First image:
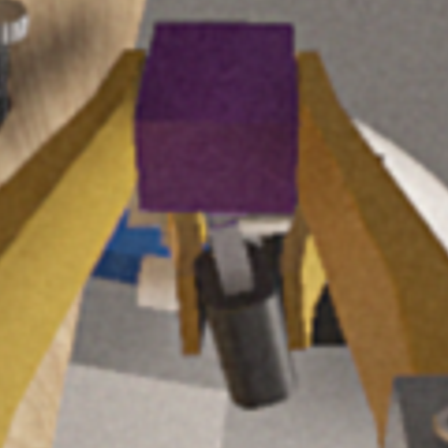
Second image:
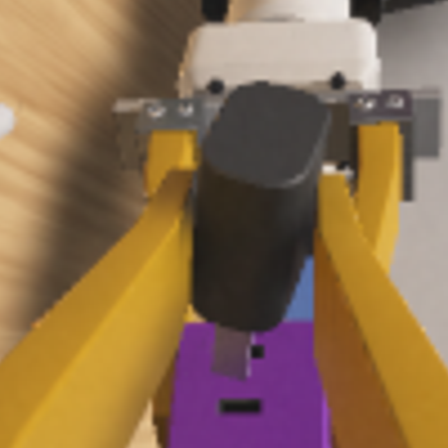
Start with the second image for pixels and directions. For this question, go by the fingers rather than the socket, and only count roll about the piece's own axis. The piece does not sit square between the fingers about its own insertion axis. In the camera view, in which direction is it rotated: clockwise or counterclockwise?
Clockwise
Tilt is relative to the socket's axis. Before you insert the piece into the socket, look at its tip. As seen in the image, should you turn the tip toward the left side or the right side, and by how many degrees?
The right side, 10 degrees
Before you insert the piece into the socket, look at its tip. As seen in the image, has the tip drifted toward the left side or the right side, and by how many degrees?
The left side, 10 degrees
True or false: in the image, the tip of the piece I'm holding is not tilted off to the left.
False
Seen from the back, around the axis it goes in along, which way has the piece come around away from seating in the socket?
Clockwise
